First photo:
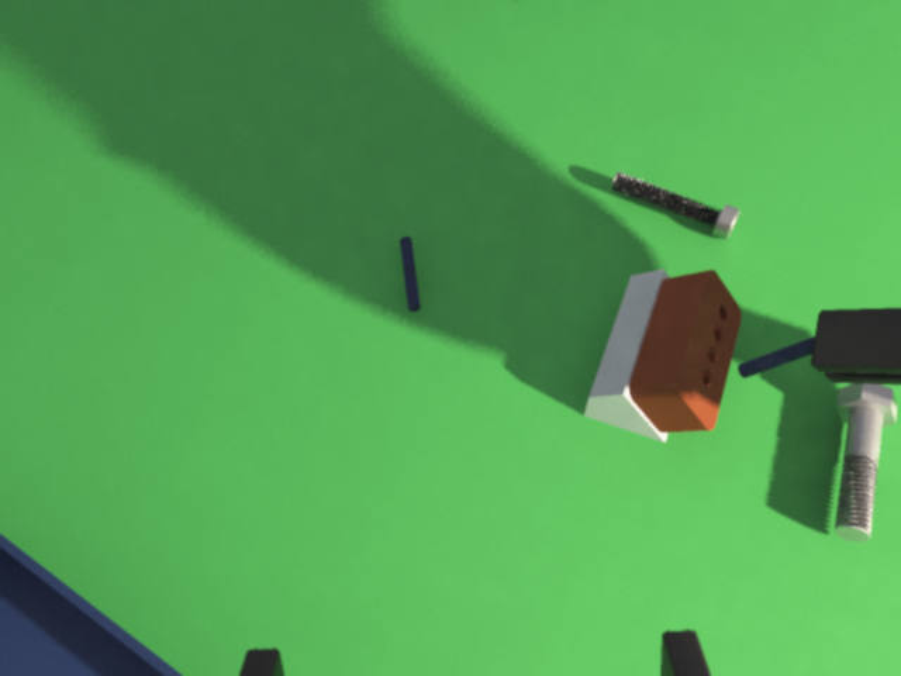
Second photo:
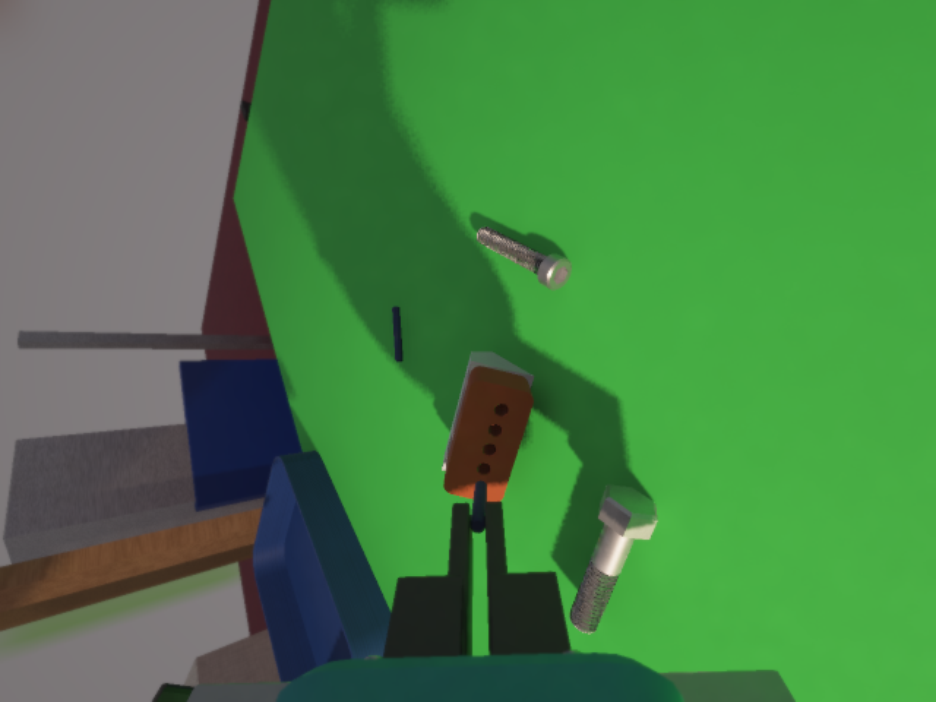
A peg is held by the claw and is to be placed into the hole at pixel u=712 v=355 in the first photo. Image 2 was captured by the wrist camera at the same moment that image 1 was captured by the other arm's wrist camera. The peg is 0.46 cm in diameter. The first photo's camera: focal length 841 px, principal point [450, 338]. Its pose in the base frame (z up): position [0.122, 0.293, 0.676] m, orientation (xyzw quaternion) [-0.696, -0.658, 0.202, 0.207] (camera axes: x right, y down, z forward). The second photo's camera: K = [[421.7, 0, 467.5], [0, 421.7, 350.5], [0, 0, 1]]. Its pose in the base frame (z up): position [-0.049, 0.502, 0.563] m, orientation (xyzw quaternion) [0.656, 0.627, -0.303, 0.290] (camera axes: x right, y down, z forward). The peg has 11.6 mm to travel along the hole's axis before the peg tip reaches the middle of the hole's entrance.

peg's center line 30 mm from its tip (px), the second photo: [478, 522]
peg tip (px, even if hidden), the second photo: [481, 486]

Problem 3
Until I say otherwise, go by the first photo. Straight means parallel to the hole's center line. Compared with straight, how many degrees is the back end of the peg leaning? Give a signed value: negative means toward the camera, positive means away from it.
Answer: +5°

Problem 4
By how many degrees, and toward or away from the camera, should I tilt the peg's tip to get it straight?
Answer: 5 degrees, away from the camera.
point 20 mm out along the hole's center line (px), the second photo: [490, 480]
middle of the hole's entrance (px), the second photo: [489, 450]

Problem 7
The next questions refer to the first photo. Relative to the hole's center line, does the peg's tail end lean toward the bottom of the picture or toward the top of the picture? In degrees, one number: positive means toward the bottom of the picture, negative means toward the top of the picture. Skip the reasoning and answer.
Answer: -14
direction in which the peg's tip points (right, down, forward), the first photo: [-0.71, 0.36, 0.60]
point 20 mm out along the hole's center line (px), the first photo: [774, 348]
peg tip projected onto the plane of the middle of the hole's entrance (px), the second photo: [481, 468]
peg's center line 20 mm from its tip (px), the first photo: [805, 348]
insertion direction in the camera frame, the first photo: [-0.71, 0.12, 0.70]
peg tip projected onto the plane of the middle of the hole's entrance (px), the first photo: [705, 375]

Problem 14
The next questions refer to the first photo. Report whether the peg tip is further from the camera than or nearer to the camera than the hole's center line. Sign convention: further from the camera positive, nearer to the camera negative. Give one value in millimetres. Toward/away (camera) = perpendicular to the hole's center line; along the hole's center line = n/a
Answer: -6.5

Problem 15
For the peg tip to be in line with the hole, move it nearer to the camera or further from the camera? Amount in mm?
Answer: further, 6.5 mm
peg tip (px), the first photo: [740, 371]

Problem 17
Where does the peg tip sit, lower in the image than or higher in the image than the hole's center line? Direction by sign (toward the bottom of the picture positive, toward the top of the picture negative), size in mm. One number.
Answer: 6.0

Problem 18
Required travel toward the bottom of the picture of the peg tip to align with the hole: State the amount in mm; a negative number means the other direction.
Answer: -6.0
